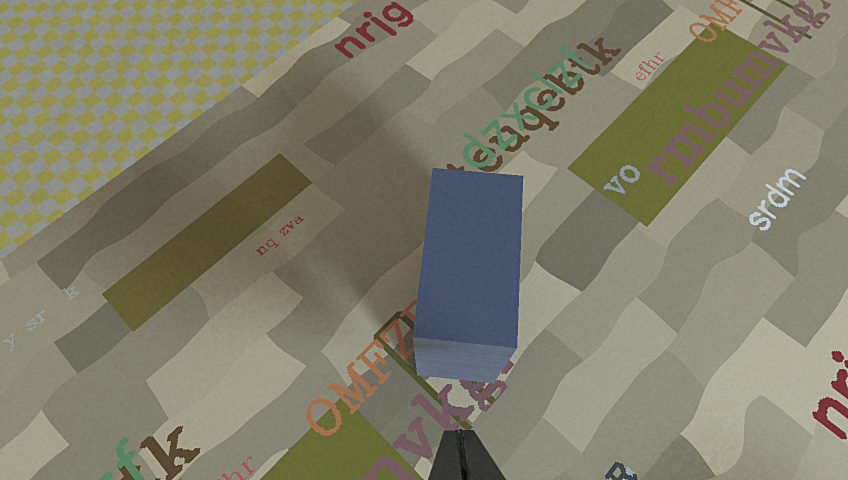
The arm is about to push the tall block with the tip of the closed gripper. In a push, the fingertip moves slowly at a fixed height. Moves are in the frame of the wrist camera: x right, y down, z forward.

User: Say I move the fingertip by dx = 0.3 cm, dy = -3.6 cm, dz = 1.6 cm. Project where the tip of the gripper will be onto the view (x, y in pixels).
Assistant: (464, 335)

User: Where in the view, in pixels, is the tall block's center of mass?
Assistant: (465, 284)

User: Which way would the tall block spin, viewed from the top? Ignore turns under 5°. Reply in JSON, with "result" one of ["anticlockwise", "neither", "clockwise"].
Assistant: {"result": "neither"}
